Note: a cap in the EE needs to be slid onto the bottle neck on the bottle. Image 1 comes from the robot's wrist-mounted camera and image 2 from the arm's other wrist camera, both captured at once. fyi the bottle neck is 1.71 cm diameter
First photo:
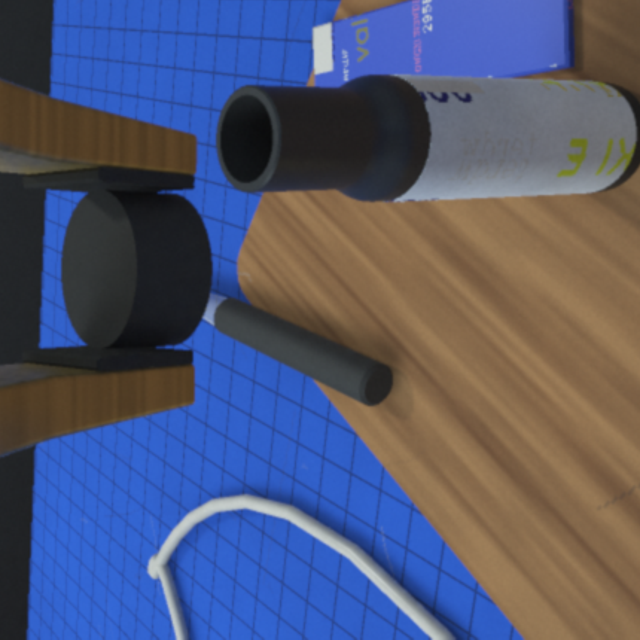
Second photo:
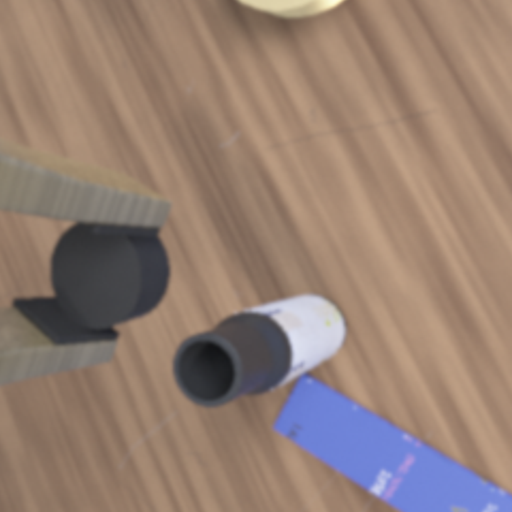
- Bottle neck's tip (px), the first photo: [245, 139]
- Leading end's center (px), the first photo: [170, 269]
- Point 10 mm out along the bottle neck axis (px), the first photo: [193, 139]
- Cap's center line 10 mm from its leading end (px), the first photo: [105, 269]
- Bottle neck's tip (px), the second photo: [205, 370]
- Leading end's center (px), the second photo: [125, 268]
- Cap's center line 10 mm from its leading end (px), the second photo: [97, 273]
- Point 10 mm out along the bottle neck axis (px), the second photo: [187, 378]
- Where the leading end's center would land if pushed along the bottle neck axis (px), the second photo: [181, 263]
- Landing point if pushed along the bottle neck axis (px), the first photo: [318, 258]
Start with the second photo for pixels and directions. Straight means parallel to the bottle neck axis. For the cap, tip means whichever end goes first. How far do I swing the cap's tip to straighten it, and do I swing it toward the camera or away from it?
3°, away from the camera
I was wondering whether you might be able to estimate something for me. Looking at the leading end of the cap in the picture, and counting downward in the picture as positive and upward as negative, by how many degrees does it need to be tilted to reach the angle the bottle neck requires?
+3°
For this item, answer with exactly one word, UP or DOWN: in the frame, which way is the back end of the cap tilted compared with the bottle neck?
DOWN
